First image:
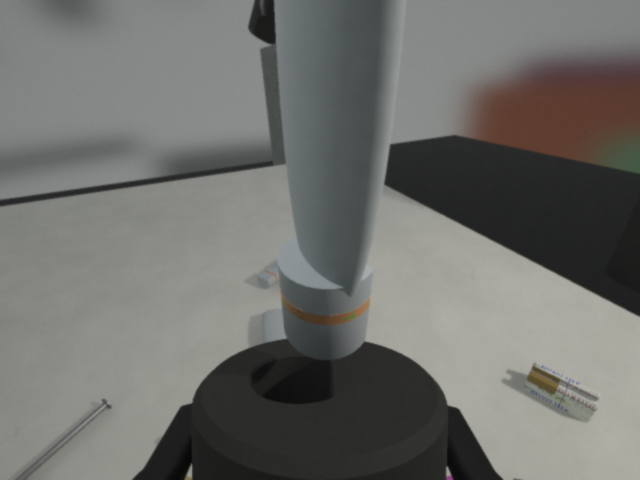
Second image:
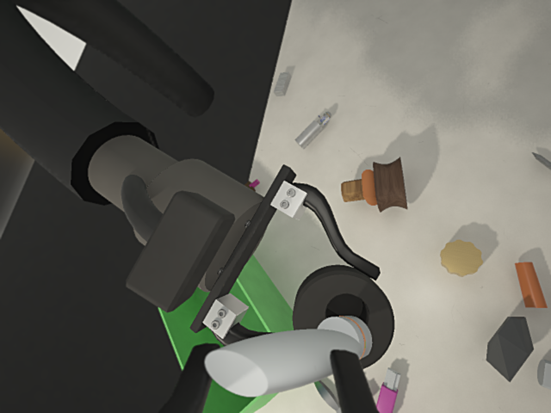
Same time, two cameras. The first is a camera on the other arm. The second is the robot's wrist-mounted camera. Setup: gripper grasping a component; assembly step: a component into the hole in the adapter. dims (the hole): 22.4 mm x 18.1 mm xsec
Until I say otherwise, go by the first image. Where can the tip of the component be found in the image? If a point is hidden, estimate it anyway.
(326, 325)

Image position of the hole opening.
(300, 374)

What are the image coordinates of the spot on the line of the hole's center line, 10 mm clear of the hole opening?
(300, 331)

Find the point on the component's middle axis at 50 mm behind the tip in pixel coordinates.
(328, 98)

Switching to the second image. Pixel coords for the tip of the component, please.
(351, 337)

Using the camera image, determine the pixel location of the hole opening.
(347, 315)

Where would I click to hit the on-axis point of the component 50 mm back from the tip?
(305, 351)

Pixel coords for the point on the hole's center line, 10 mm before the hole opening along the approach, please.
(350, 322)

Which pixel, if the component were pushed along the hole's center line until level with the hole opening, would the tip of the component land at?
(348, 329)

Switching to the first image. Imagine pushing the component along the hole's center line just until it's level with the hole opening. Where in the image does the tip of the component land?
(325, 366)

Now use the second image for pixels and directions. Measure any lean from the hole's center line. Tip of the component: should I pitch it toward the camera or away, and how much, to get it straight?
Toward, 24°

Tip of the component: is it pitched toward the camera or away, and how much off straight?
Away, 24°

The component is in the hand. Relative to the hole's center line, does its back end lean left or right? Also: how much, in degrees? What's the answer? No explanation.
Left, 19 degrees

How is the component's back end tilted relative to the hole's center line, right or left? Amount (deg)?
Left, 19 degrees

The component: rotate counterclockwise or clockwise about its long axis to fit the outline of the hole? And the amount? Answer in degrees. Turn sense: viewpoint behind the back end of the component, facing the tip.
Clockwise, 27 degrees

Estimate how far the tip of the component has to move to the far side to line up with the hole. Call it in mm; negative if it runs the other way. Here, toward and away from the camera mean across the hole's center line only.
-7

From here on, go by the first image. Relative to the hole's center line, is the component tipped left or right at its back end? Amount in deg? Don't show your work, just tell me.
Left, 1 degree

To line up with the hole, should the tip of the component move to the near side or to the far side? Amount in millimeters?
Near side, 4 mm

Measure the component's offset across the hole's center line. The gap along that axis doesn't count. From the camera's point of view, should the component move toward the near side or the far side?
Toward the near side.
